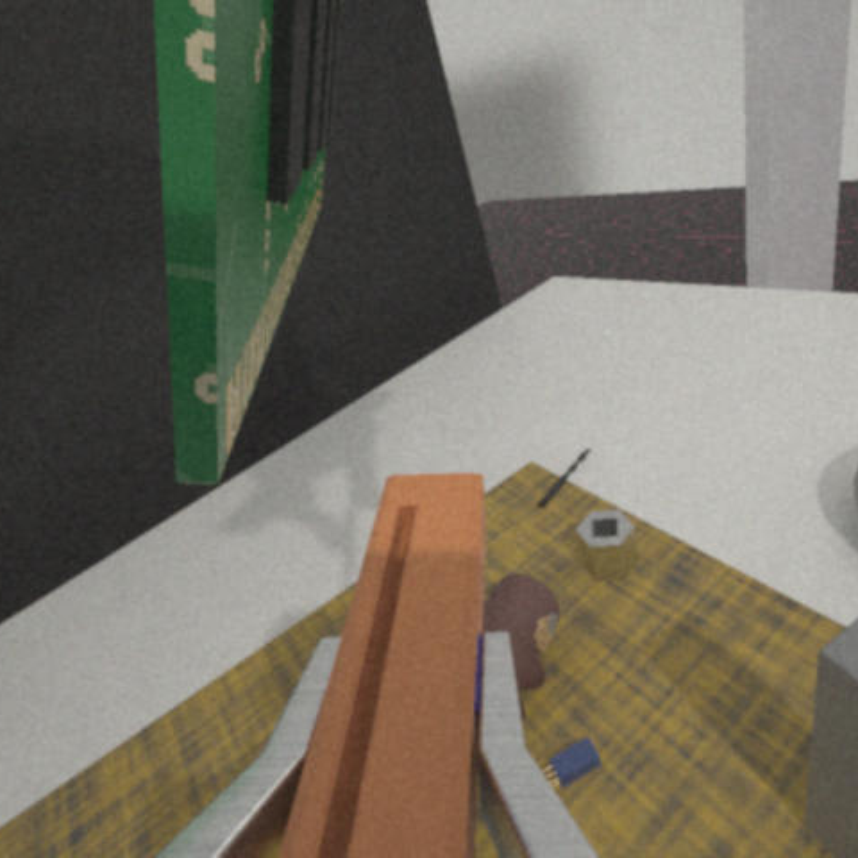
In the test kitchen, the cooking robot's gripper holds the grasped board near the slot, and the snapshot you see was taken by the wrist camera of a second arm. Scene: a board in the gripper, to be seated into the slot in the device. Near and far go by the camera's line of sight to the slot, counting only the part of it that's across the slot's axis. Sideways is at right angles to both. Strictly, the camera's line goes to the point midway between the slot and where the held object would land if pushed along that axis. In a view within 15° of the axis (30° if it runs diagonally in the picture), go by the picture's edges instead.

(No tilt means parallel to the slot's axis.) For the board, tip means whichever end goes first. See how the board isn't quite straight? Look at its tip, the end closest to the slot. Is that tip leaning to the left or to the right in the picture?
Left

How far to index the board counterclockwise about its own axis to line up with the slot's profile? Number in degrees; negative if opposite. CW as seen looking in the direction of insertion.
-11

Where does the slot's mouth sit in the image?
(374, 656)

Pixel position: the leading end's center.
(287, 272)

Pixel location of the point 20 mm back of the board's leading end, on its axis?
(299, 15)

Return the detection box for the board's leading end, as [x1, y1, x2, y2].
[184, 207, 320, 471]

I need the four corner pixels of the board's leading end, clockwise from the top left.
(308, 207), (320, 209), (223, 471), (184, 469)

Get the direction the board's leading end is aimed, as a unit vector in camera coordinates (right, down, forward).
[-0.22, 0.87, 0.44]

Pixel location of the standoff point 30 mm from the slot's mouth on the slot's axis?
(336, 486)

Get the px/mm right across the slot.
7.5

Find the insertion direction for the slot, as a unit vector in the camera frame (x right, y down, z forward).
[0.02, 0.86, 0.51]

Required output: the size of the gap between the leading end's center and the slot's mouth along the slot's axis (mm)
54.8 mm

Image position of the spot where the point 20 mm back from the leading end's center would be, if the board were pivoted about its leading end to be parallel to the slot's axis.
(227, 4)

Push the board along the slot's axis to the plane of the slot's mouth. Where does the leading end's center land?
(374, 659)

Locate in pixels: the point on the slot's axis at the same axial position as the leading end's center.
(287, 271)
